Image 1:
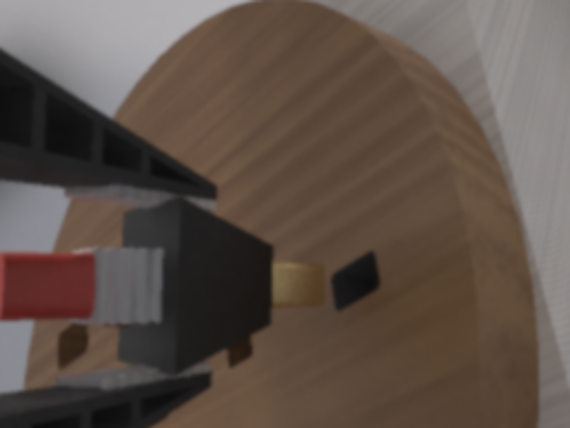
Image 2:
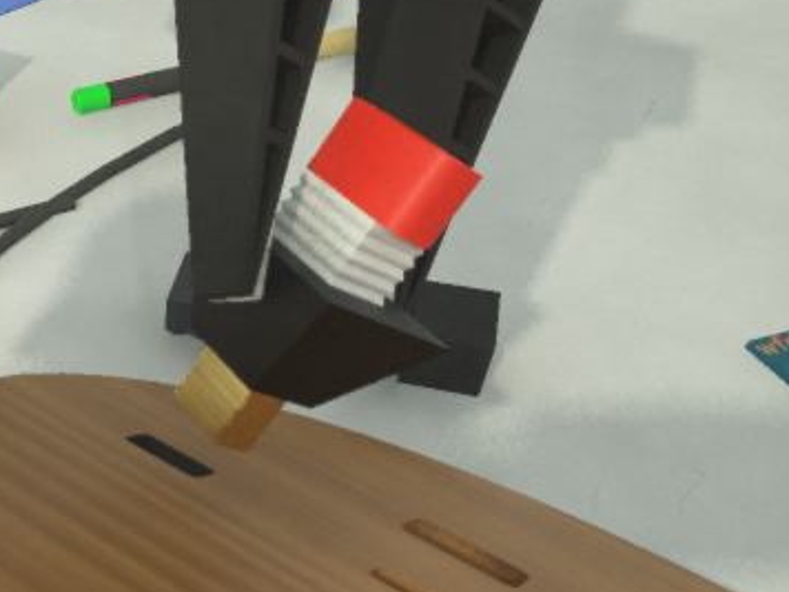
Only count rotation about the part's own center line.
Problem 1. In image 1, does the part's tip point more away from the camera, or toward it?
away
